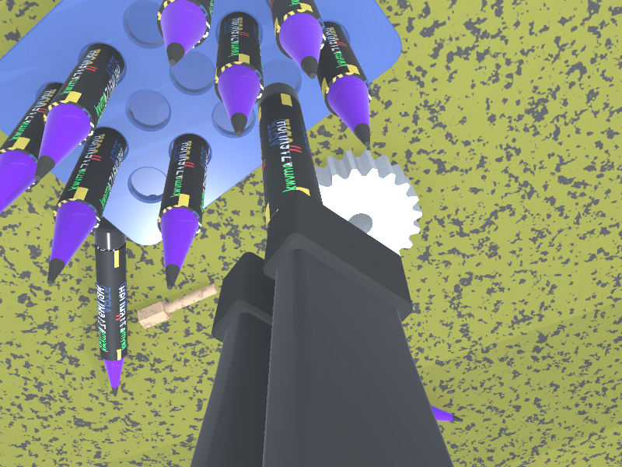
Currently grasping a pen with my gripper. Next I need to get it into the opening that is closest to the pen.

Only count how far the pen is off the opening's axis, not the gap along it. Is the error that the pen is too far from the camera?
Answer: No

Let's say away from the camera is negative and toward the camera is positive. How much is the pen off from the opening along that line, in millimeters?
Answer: +1.9 mm

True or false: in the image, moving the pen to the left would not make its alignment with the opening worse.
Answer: False

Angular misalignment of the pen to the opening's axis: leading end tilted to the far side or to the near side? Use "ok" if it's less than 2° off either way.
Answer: ok

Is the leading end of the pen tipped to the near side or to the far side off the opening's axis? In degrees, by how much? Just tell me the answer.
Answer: 0°

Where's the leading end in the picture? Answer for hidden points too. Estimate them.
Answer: x=278, y=101

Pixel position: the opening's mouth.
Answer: x=279, y=81

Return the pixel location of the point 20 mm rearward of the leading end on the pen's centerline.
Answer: x=282, y=132

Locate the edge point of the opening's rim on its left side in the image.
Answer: x=259, y=84

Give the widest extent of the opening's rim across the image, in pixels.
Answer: 40

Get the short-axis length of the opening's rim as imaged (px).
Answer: 39

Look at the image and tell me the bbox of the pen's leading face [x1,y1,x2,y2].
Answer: [261, 85, 295, 117]

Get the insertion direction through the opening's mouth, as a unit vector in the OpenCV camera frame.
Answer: [-0.09, -0.54, 0.83]

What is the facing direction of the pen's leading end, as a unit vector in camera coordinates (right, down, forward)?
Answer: [-0.10, -0.54, 0.84]

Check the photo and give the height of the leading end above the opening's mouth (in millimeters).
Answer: 19.9

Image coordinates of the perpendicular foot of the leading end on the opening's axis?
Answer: x=283, y=107

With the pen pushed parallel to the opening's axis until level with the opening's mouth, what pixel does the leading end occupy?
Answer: x=274, y=75
